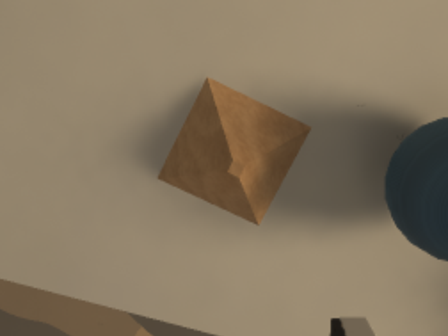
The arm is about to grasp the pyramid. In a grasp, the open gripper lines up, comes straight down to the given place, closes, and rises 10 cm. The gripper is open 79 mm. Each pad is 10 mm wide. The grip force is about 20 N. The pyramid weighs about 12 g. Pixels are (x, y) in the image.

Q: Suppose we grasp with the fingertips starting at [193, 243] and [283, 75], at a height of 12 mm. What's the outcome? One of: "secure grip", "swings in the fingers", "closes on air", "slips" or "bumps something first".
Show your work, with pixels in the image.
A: Way in: clear.
The fingers overlap it by 10 mm from their tips.
They meet a corner or a slope.
That's too steep for friction to hold.
Answer: slips
